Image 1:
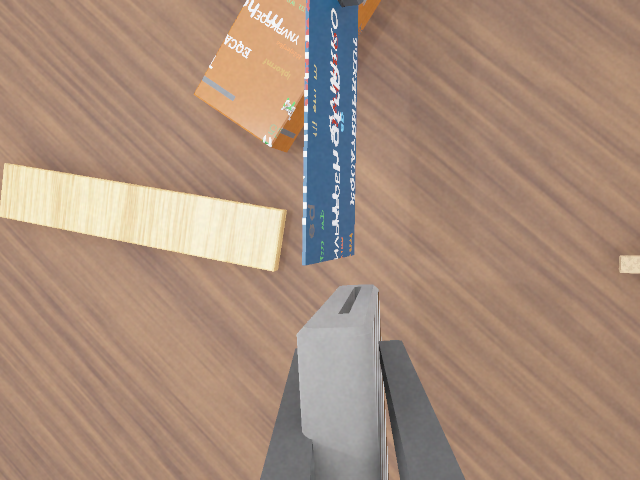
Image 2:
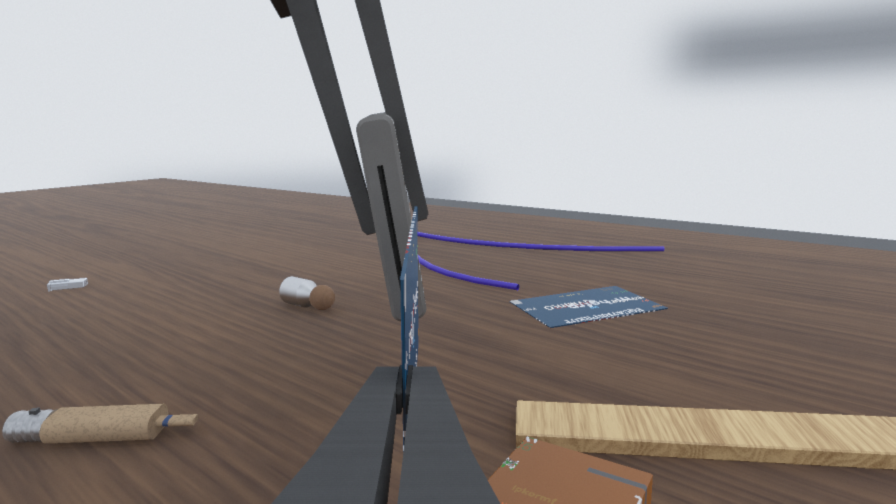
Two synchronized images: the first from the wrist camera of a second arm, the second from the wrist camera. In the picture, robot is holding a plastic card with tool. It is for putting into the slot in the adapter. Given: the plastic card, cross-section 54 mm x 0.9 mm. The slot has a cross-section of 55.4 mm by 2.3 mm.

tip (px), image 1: [332, 259]
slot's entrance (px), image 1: [352, 297]
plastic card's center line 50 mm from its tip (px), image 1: [335, 88]
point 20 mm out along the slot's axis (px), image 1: [348, 222]
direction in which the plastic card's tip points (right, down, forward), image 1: [-0.02, 1.00, 0.02]
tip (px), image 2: [416, 277]
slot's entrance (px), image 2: [393, 236]
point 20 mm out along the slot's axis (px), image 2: [393, 250]
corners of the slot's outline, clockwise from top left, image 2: [376, 166], [383, 165], [408, 303], [402, 304]
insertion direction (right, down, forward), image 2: [-0.09, -0.25, 0.96]
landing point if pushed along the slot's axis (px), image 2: [415, 270]
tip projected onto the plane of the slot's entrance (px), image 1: [334, 292]
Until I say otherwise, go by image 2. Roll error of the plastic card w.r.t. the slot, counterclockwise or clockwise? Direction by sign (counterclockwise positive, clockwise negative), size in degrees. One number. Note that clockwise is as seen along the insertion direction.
-9
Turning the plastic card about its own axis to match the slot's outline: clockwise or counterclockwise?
counterclockwise
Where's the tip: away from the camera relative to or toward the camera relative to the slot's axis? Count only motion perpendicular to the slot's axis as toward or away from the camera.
away
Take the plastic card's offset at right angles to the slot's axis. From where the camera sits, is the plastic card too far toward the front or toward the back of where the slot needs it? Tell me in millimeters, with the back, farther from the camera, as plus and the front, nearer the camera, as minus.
+13.9 mm
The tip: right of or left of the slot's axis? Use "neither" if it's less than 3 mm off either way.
right
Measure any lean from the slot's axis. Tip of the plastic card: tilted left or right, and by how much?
Right by 4°
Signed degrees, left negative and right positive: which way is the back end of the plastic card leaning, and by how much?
-4°
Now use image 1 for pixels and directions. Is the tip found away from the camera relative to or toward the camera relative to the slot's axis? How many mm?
away, 15.2 mm
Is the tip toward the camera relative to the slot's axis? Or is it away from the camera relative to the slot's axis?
away
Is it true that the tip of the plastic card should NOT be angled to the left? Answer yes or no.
yes
